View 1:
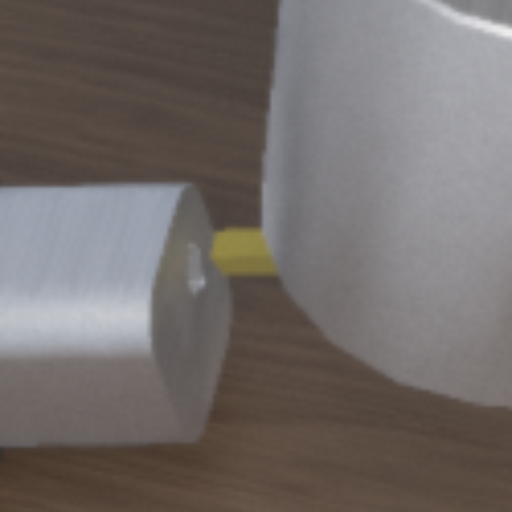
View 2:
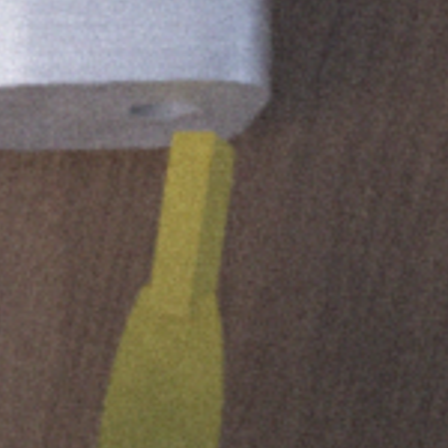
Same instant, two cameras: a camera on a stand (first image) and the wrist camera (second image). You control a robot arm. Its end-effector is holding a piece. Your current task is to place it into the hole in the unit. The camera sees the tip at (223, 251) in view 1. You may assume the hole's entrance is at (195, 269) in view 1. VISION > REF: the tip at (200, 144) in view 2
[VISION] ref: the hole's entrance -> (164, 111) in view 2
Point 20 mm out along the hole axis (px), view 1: (332, 267)
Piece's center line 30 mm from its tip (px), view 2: (158, 433)
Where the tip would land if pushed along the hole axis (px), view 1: (201, 251)
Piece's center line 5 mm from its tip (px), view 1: (252, 250)
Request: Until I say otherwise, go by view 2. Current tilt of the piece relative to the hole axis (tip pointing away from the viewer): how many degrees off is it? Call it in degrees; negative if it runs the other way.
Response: 15
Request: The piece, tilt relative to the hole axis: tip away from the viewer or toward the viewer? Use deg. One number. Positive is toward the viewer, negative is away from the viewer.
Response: -15
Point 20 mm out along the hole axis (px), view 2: (168, 313)
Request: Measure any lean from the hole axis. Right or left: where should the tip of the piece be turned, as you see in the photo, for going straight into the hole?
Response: left
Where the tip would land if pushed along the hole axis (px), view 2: (199, 110)
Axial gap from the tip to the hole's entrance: 3 mm
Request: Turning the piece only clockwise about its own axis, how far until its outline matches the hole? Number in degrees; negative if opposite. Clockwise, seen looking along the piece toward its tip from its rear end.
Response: 3
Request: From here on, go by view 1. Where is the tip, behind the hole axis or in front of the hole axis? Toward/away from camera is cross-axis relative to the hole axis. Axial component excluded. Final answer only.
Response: Behind
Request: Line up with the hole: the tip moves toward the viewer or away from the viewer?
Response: Toward
